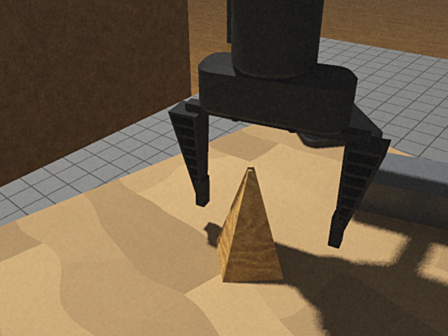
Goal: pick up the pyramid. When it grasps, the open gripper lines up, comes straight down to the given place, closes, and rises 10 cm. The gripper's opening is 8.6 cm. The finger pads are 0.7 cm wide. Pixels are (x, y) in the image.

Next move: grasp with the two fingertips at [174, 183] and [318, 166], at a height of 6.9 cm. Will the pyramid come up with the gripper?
Yes.
